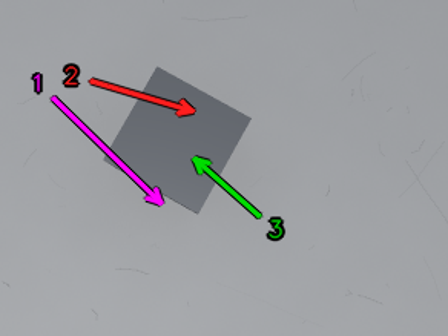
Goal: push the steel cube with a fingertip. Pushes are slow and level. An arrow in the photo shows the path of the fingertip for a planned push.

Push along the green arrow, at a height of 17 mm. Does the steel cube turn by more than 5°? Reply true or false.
false
